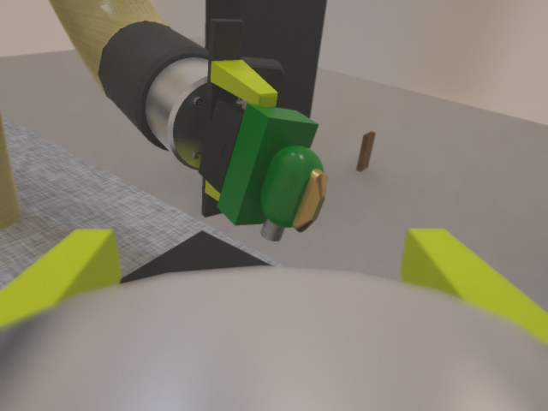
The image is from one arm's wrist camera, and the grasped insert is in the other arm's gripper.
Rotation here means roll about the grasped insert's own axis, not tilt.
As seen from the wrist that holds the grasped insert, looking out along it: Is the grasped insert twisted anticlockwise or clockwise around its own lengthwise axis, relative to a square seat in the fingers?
Anticlockwise
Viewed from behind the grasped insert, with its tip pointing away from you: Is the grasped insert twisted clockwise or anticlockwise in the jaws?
Anticlockwise
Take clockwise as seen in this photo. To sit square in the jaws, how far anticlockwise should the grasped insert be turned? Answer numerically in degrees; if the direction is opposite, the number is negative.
13
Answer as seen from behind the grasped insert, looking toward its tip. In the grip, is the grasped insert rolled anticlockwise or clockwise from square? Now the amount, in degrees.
13° anticlockwise
